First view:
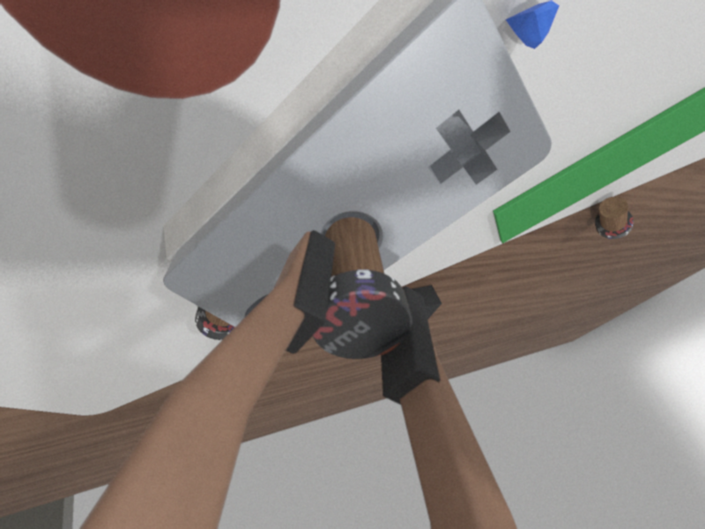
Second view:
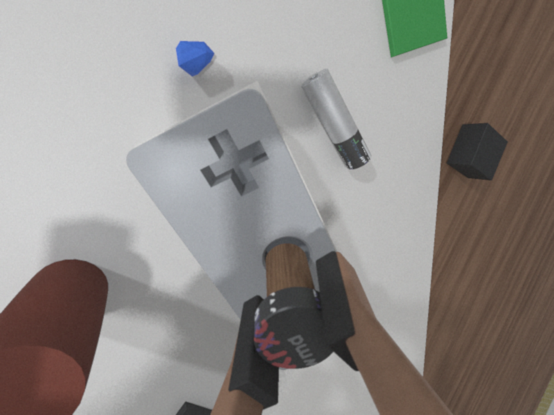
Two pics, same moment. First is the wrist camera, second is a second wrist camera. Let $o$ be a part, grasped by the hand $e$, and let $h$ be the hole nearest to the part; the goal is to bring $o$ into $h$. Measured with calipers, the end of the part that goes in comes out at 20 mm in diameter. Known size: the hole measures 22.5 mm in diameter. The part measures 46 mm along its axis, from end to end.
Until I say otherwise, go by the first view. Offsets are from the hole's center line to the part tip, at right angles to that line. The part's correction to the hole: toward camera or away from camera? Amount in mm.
Away from camera, 0.8 mm.

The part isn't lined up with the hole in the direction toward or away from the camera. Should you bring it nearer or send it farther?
Farther

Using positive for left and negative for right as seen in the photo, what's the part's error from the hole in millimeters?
+0.6 mm
